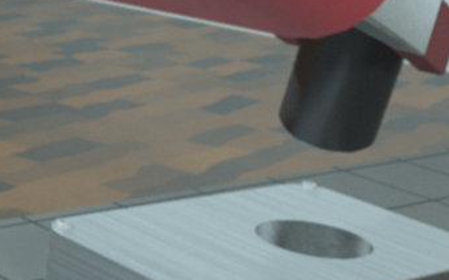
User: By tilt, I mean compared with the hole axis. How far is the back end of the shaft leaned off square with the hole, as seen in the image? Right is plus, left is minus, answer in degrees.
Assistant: 6.9°
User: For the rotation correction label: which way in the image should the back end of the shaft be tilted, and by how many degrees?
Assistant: Left, 6.9°
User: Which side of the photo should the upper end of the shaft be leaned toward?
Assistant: The left.
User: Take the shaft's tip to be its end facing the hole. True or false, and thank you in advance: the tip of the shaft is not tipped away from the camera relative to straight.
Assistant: False
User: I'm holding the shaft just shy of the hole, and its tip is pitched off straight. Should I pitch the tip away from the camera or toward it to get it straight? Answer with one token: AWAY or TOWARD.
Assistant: TOWARD
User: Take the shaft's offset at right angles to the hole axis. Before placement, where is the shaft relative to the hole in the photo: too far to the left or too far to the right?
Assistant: It's too far to the left.
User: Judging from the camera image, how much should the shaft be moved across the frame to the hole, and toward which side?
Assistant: 2.0 mm toward the right
